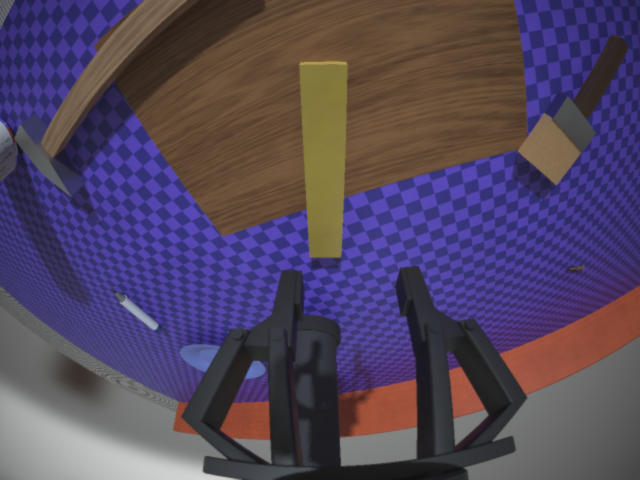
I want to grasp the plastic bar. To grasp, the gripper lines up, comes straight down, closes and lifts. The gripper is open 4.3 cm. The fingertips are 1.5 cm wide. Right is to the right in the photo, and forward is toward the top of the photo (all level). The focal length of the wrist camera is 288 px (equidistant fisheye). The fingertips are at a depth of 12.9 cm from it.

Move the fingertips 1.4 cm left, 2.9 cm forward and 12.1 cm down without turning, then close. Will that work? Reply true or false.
true
